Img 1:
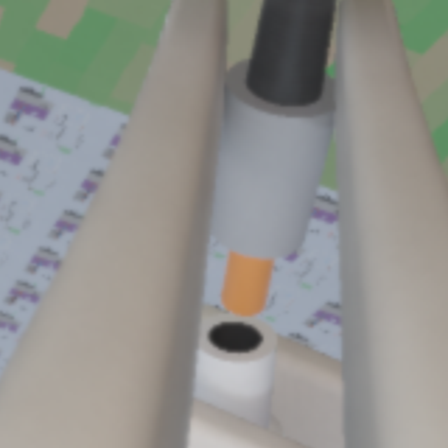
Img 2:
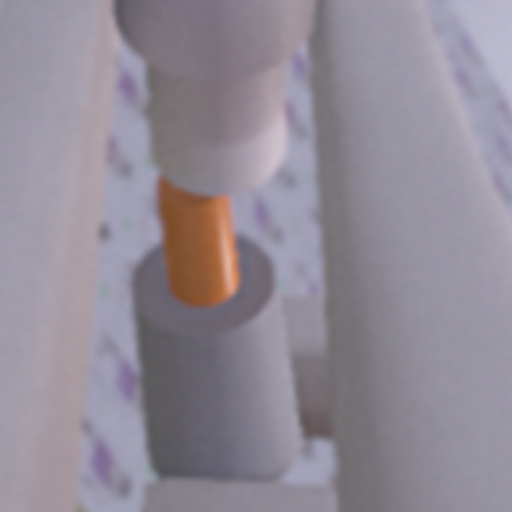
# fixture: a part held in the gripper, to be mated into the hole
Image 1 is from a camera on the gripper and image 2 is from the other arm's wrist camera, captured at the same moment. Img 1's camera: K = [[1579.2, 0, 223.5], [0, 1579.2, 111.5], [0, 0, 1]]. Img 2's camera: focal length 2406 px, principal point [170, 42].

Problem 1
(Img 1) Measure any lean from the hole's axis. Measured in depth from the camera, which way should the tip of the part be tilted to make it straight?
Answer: Toward the camera
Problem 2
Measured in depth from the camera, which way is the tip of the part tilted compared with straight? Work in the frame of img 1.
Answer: Away from the camera
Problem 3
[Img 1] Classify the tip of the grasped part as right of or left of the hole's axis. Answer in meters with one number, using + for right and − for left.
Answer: 0.0004
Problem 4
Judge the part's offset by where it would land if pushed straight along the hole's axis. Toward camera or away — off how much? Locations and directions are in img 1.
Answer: 1.5 mm away from the camera.
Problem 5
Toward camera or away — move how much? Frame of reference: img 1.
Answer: 1.5 mm toward the camera.
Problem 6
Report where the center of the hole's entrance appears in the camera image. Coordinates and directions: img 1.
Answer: [235, 337]
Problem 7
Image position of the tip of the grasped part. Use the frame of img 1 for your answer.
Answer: [243, 302]
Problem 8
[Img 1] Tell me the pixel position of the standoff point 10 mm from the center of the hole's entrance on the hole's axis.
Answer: [243, 242]
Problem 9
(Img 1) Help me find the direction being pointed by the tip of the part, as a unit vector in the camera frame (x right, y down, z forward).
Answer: [-0.14, 0.85, 0.51]
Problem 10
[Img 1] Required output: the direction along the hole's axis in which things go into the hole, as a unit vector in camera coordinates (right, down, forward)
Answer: [-0.07, 0.89, 0.45]
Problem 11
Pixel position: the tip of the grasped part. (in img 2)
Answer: [191, 181]
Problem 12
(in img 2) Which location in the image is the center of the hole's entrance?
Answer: [217, 143]
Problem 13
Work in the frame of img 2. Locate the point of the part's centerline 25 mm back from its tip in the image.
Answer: [225, 463]
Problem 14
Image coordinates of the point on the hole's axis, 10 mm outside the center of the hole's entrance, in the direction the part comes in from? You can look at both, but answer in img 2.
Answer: [219, 257]
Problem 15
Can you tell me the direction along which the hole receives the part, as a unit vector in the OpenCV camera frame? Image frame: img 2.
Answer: [-0.03, -0.70, -0.72]
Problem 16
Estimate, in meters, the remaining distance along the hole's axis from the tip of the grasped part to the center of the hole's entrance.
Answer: 0.0028 m
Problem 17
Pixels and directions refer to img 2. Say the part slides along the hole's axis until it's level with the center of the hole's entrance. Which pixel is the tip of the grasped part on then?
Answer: [190, 148]
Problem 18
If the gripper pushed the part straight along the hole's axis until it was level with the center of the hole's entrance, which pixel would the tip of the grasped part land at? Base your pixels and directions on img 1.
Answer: [240, 328]
